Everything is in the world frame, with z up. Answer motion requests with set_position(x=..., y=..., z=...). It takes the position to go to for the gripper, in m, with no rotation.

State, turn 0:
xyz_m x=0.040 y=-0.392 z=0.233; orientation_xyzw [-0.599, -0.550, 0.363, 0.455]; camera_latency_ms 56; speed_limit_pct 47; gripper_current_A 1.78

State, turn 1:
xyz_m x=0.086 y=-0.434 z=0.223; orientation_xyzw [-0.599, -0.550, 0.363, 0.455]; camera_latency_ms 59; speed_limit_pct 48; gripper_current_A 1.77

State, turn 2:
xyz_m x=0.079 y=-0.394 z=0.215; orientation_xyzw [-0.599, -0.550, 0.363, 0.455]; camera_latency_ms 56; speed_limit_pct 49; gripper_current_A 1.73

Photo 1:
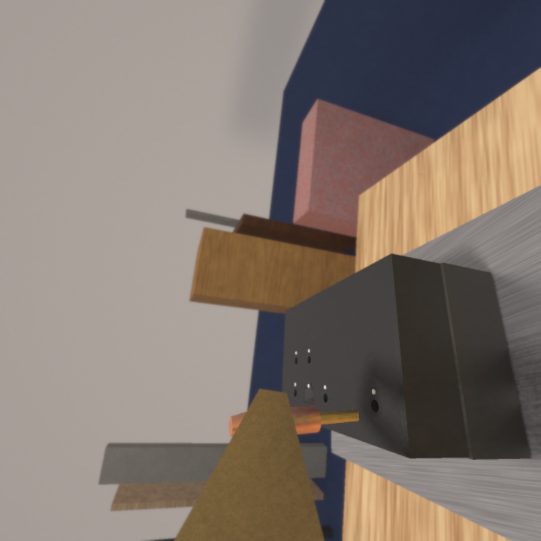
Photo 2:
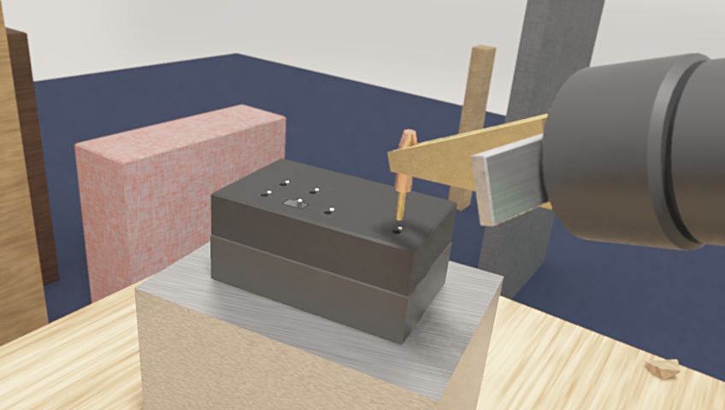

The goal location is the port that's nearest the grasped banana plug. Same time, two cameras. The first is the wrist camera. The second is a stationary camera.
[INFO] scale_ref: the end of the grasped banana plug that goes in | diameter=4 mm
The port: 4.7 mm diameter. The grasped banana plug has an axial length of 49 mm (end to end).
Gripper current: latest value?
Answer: 1.73 A

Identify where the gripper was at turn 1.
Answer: x=0.086 y=-0.434 z=0.223

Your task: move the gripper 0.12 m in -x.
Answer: set_position(x=-0.041, y=-0.394, z=0.215)
